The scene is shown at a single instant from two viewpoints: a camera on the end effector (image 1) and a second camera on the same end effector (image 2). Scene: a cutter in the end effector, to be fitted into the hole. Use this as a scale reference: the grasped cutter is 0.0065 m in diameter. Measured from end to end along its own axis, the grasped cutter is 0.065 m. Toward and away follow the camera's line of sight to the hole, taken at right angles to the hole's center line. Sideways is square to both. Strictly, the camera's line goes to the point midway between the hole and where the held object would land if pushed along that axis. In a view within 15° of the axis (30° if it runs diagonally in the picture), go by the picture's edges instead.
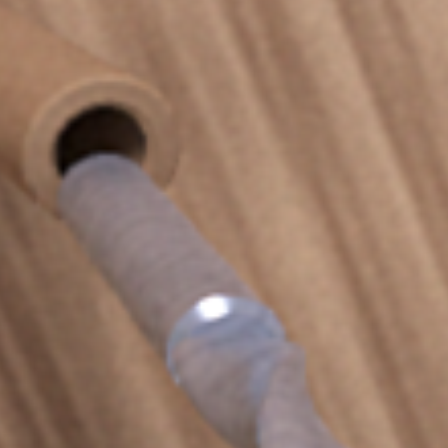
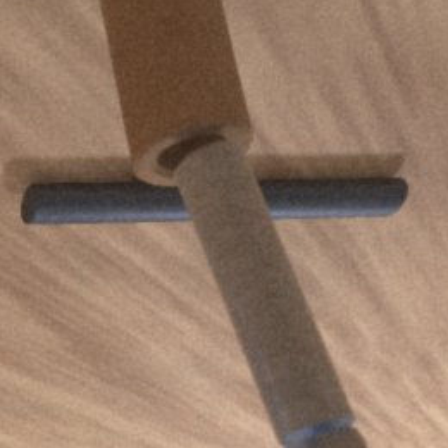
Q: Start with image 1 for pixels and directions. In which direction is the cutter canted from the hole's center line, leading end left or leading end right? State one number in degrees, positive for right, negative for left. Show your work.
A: Leading end at (102, 195)
30 mm back along its center line: (234, 360)
If it were straight, that would be at (311, 350)
The difference has a component of 73.2 px left
At about 17.87 px/mm, that's 73.2 / 17.87 = 4.1 mm
Its tail end leans asin(4.1 / 30) = 8° that way, so its leading end points right
So: 8

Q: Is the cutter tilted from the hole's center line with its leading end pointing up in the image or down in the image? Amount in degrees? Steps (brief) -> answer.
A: Leading end at (102, 195)
30 mm back along its center line: (234, 360)
If it were straight, that would be at (311, 350)
The difference has a component of 12.2 px down in the image
At about 16.94 px/mm, that's 12.2 / 16.94 = 0.7 mm
Its tail end leans asin(0.7 / 30) = 1° that way, so its leading end points up in the image
So: Up, 1°

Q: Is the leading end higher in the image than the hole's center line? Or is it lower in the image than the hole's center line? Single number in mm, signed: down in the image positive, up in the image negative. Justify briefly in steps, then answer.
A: Leading end at (102, 195), hole at (103, 153)
Gap along the axis ≈ 1.7 mm
Pushed straight in, it lands at (92, 188)
Its miss has a component of 35.5 px down in the image
Scale that way ≈ 13.35 px/mm
Offset = 35.5 / 13.35 = 2.7 mm
So: 2.7
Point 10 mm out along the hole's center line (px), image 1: (161, 192)
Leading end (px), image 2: (205, 157)
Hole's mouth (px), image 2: (192, 157)
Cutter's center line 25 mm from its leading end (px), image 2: (301, 394)
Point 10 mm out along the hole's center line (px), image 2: (212, 248)
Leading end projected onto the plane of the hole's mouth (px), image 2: (202, 141)

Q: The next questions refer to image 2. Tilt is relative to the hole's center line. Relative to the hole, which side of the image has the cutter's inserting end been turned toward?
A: Left

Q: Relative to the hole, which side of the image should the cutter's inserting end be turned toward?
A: Right
